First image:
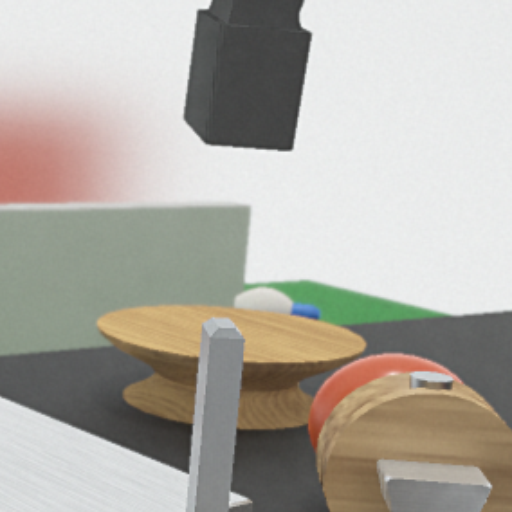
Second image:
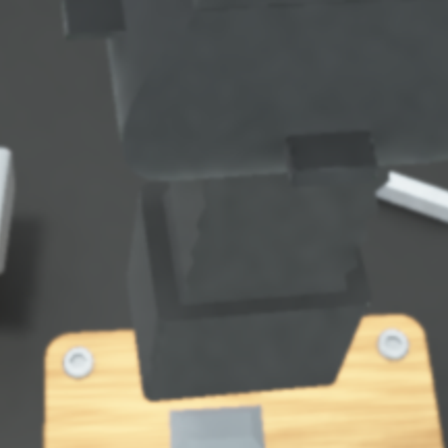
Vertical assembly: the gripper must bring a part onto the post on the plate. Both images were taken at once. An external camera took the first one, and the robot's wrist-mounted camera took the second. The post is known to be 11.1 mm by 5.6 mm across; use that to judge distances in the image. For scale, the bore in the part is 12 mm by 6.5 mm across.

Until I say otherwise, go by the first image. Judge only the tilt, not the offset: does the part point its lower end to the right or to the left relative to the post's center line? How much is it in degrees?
Left, 3°
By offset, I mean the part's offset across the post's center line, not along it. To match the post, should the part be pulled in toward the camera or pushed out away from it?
Pushed out
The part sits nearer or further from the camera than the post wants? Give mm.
Nearer, 2.0 mm.
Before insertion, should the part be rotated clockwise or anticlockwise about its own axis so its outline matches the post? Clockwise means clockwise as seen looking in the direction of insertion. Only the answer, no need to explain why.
Clockwise
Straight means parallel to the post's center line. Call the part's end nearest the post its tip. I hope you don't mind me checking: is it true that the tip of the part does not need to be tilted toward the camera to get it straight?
No
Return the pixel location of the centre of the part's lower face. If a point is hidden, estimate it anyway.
x=235, y=135
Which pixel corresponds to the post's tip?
x=223, y=322
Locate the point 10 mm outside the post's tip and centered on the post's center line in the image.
x=229, y=262
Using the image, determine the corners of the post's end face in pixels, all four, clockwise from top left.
x=212, y=317, x=229, y=318, x=235, y=328, x=218, y=327
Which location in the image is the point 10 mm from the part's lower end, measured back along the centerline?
x=245, y=70
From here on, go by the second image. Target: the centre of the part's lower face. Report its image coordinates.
x=229, y=328
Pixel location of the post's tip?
x=216, y=426
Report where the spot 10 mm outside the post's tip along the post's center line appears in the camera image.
x=214, y=394
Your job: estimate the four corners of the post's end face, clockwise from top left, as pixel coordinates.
x=180, y=416, x=250, y=412, x=252, y=436, x=181, y=440
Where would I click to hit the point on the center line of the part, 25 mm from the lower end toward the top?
x=264, y=199
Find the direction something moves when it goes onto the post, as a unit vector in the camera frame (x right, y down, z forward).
[0.06, 0.62, 0.78]
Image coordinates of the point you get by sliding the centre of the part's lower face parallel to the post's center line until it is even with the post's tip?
x=233, y=435
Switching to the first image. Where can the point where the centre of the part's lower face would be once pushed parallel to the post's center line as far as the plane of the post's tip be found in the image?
x=218, y=324
